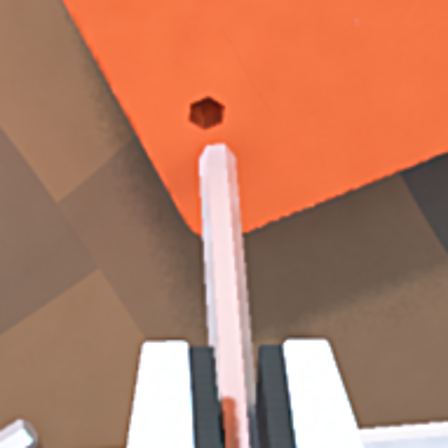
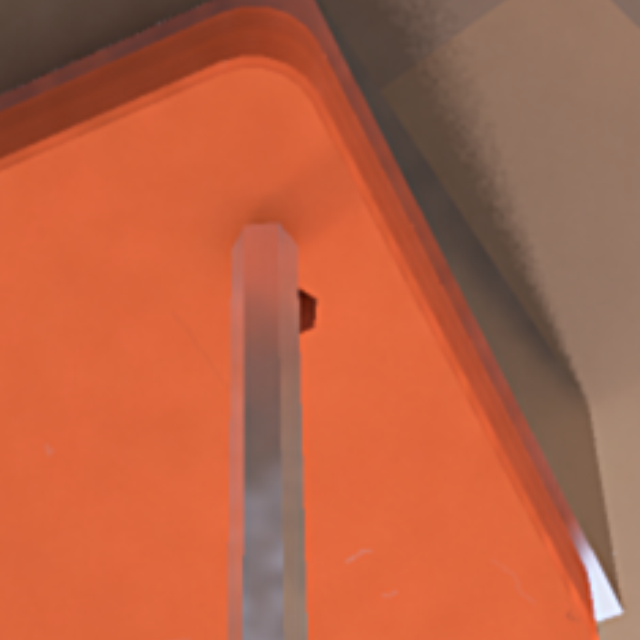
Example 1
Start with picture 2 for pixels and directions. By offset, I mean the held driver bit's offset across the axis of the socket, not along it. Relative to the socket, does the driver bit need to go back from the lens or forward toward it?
Back from the lens, 5.4 mm.
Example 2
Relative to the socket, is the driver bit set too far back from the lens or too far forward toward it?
Too far forward toward the lens, 5.4 mm.
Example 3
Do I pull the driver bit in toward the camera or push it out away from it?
Push it out away from the camera, 5.4 mm.
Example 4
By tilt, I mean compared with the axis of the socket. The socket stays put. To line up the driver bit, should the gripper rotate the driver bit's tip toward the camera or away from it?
Rotate the tip 4° away from the camera.
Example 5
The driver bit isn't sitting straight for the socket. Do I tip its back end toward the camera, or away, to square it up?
Toward
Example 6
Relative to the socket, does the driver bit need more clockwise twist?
No.
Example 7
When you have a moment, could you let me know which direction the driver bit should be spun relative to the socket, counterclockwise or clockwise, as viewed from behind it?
Counterclockwise
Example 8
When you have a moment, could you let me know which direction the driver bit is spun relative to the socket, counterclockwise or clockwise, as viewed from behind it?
Clockwise
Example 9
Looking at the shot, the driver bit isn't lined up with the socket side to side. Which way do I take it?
Right
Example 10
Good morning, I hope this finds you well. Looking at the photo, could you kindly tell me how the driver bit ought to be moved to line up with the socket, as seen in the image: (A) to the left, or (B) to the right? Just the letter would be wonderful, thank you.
B
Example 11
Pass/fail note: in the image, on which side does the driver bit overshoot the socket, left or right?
Left
